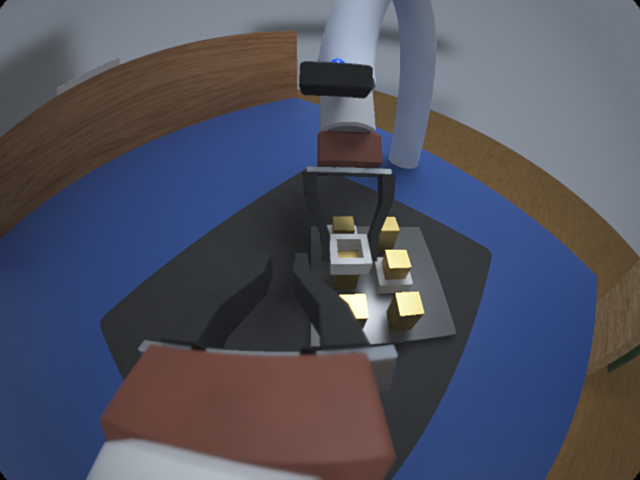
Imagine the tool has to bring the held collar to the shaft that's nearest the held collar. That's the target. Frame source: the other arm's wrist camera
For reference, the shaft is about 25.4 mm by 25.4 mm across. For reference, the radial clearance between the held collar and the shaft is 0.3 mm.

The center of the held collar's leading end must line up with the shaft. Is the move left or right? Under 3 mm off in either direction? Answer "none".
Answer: none
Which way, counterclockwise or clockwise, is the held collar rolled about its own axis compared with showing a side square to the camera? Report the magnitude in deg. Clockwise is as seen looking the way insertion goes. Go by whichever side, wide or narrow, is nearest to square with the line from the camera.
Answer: counterclockwise, 12.8°
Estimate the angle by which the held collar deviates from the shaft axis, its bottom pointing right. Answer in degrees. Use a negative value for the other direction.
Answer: 0.1
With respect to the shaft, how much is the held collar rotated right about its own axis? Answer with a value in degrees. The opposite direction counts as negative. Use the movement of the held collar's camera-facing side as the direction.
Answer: 0.0
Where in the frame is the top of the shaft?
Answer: (348, 259)
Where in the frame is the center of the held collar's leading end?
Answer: (348, 259)
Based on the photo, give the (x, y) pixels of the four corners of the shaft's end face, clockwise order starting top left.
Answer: (335, 250), (358, 250), (361, 268), (337, 268)
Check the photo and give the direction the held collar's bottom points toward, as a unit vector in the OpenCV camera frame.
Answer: [-0.02, 0.69, 0.73]
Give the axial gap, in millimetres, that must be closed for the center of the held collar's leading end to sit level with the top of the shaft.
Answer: 0.2 mm
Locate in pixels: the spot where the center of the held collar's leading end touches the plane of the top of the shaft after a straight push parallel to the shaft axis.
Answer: (348, 259)
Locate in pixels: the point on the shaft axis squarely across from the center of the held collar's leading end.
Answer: (348, 259)
